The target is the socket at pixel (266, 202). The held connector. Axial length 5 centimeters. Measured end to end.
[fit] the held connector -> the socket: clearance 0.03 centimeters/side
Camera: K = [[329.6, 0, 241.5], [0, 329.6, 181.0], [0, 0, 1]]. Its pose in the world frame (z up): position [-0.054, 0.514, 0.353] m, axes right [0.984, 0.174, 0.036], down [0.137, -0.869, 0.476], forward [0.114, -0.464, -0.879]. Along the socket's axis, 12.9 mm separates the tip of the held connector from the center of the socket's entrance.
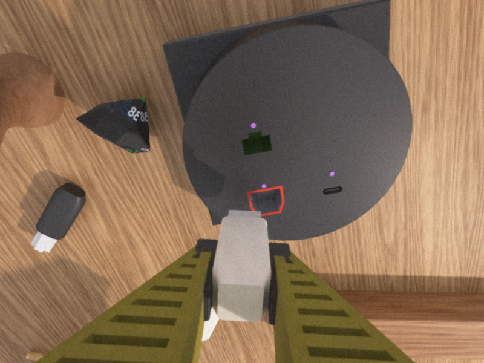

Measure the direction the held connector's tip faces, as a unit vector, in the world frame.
[0.09, -0.13, -0.99]

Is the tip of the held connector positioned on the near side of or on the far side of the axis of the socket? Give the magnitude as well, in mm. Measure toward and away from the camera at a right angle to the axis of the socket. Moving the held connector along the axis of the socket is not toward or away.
1 mm to the far side

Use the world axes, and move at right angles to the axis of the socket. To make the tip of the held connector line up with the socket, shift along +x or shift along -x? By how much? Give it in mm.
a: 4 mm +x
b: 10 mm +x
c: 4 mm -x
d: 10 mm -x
b

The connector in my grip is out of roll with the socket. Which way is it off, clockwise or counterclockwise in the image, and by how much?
Clockwise, by 13°.

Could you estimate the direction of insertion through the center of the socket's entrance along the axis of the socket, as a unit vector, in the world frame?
[0.00, 0.00, -1.00]

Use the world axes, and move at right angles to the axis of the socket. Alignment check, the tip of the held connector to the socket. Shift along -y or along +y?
+y

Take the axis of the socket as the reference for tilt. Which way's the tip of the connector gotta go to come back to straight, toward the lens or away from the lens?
Toward

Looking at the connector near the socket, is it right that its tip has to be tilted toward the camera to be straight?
Yes

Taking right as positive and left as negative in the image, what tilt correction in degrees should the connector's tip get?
-3°

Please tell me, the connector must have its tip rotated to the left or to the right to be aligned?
To the left.
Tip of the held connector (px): (244, 222)
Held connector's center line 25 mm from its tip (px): (242, 254)
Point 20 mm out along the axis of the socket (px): (271, 227)
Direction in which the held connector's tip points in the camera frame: [0.03, -0.35, 0.94]
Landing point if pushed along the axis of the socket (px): (243, 206)
